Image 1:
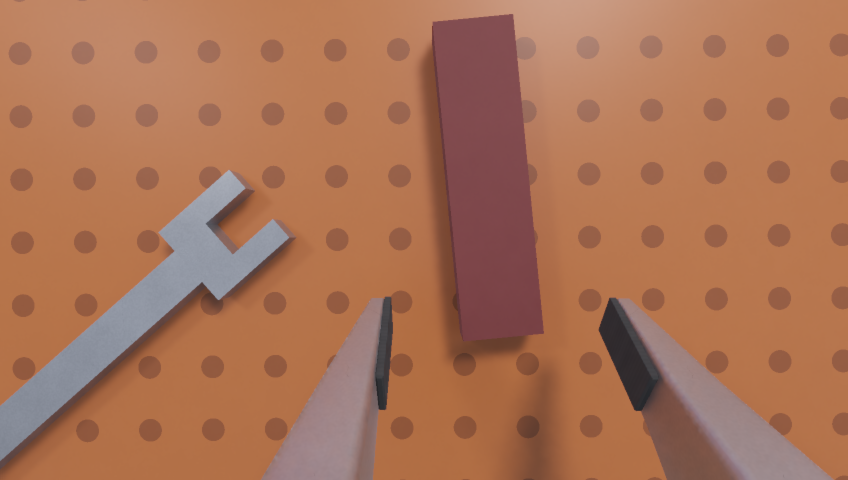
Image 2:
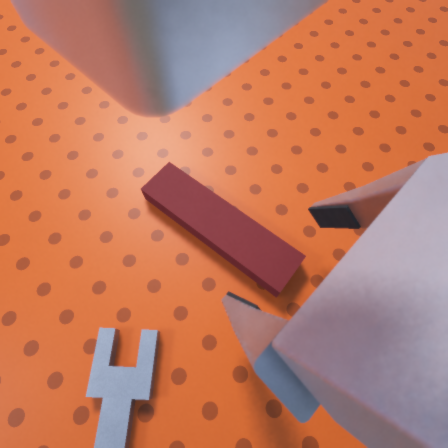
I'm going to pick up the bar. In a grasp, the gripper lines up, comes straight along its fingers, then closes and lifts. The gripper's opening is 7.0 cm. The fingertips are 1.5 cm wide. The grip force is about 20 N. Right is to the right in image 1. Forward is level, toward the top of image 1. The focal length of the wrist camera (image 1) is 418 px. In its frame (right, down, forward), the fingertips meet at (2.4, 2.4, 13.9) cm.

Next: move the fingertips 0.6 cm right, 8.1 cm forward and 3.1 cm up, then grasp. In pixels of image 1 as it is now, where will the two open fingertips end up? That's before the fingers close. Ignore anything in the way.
(405, 19) and (678, 19)

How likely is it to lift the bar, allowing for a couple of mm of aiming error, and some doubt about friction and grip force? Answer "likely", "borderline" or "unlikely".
unlikely

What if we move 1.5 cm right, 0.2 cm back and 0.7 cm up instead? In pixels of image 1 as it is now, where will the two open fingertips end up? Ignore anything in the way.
(438, 323) and (660, 323)

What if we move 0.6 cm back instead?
(392, 330) and (603, 330)
